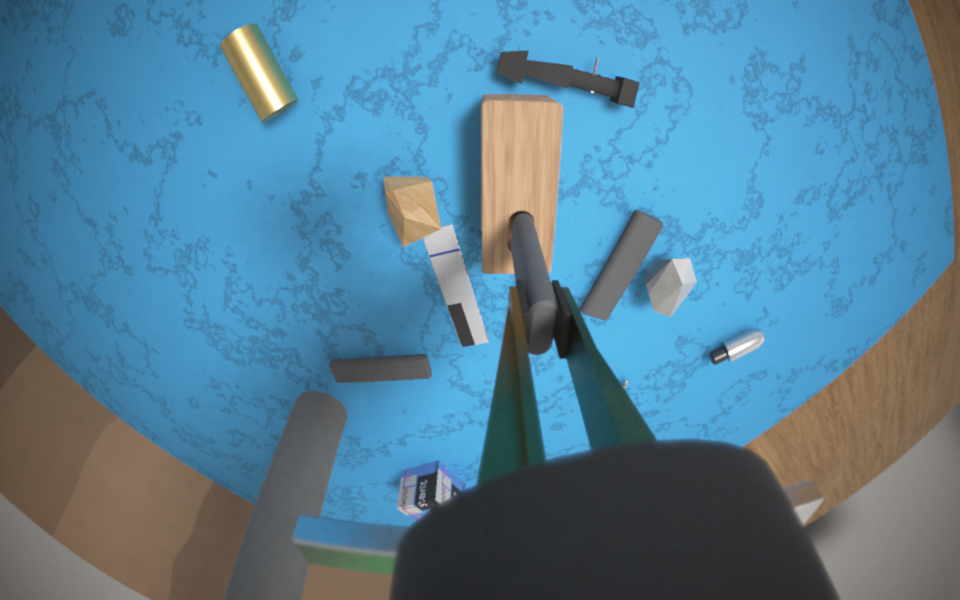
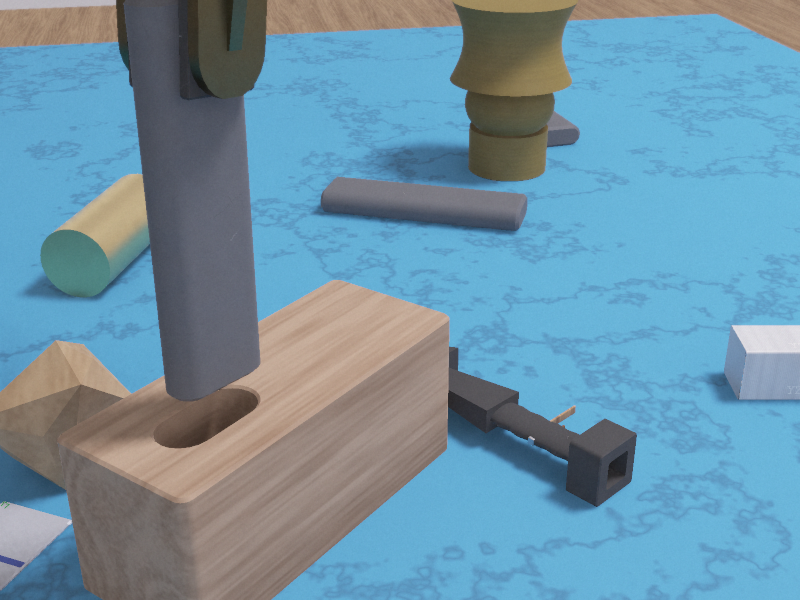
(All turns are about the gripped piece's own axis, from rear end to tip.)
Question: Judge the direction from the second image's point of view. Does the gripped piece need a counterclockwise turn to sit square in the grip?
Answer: yes
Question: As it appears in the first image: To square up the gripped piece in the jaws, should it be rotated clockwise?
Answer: no
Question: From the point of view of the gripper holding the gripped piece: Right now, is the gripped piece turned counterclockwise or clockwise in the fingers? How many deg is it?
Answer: clockwise, 4 deg
